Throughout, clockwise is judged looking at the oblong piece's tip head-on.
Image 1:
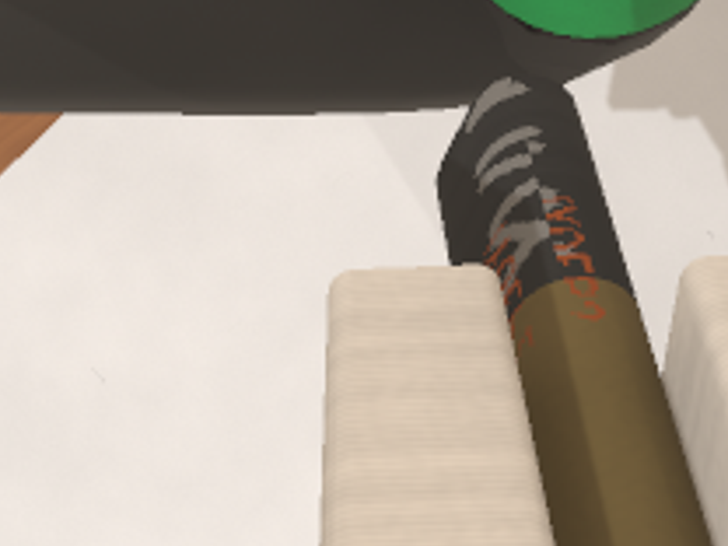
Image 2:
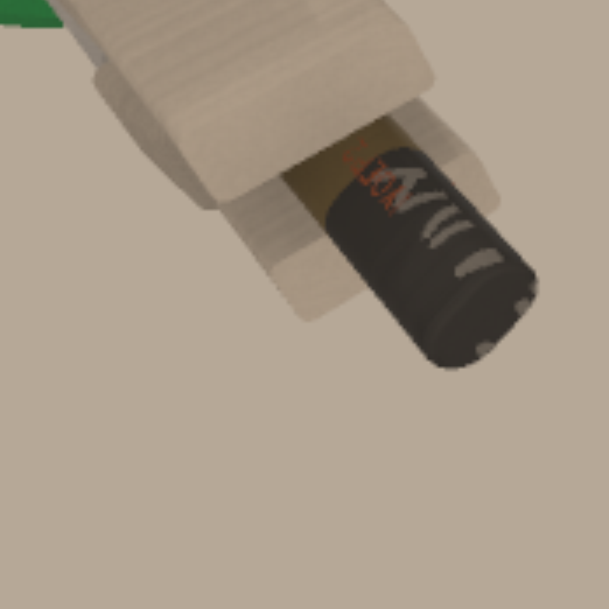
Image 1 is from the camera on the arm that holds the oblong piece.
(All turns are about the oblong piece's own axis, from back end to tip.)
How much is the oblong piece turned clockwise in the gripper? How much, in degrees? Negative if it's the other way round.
-22

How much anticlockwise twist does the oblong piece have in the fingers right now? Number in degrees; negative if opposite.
22
